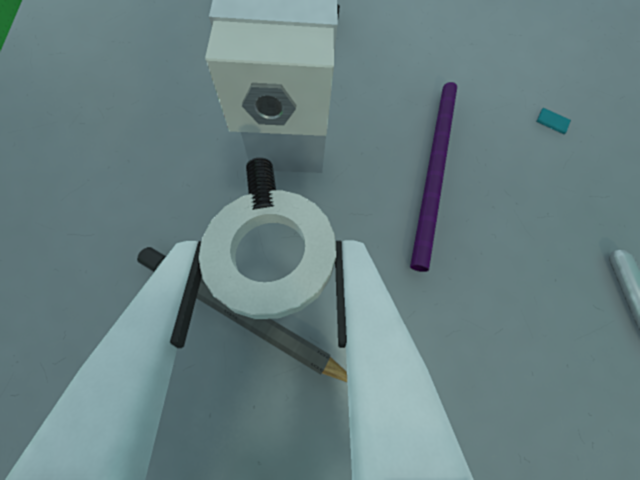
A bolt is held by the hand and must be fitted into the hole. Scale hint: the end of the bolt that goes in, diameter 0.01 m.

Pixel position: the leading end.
[259, 166]

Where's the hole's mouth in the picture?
[269, 107]

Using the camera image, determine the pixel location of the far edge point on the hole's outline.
[267, 117]

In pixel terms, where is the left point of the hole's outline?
[255, 105]

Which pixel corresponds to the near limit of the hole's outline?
[270, 97]

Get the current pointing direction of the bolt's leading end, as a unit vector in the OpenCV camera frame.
[-0.18, -0.89, 0.43]

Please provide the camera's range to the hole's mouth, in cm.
13.0 cm

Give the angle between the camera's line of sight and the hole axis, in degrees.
44°

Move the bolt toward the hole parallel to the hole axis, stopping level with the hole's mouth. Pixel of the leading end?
[265, 108]

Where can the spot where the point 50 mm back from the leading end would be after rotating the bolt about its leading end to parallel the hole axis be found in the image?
[244, 303]

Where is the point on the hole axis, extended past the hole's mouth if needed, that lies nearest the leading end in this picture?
[263, 165]

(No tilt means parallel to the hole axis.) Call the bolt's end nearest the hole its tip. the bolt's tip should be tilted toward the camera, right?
yes

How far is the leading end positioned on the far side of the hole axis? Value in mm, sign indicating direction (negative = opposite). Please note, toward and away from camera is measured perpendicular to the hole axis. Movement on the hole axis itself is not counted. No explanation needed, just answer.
0.8

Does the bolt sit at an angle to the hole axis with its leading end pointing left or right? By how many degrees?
left, 10°

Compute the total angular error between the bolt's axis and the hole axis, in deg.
12°
